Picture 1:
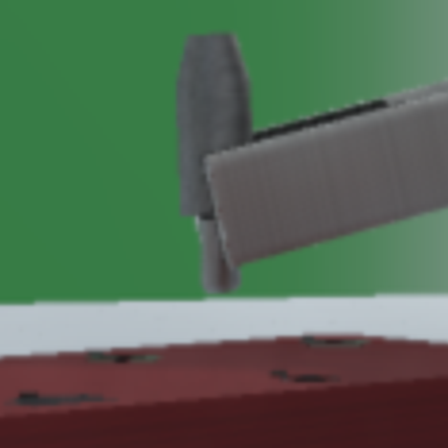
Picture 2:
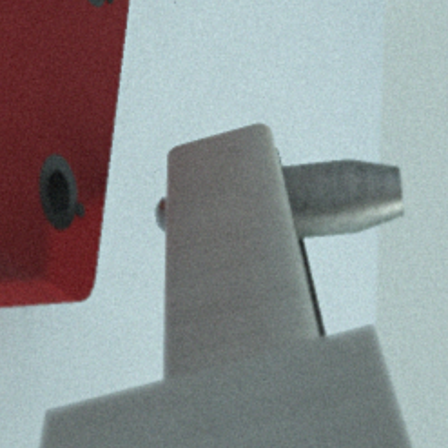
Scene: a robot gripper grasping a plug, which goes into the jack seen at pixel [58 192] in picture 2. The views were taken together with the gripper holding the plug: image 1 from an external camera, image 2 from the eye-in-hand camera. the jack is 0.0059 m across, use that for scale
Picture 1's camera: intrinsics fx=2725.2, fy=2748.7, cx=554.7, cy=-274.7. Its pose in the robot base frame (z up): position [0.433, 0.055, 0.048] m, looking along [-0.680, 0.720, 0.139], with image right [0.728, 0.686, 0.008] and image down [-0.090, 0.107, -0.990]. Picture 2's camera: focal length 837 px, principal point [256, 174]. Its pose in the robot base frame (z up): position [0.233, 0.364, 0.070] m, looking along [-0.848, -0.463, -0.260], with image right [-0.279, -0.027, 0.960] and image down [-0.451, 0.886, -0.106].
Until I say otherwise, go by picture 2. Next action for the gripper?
Swing the plug's back end 4 degrees towards the camera, pivoting on its leading end. Move the plug 4.7 mm up in the image and 19.1 mm towards the camera. Then push it straight in.
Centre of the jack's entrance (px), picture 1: [335, 342]
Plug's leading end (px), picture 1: [221, 292]
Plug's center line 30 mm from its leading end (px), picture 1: [212, 79]
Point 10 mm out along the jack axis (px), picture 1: [336, 268]
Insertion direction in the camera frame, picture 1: [-0.01, 0.99, -0.14]
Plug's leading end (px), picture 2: [159, 215]
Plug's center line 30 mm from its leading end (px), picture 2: [357, 195]
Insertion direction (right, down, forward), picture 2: [-0.96, 0.11, 0.26]
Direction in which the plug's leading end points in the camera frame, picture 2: [-0.98, 0.11, 0.19]
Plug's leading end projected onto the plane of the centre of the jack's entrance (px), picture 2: [122, 219]
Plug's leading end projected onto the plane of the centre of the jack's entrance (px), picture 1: [220, 336]
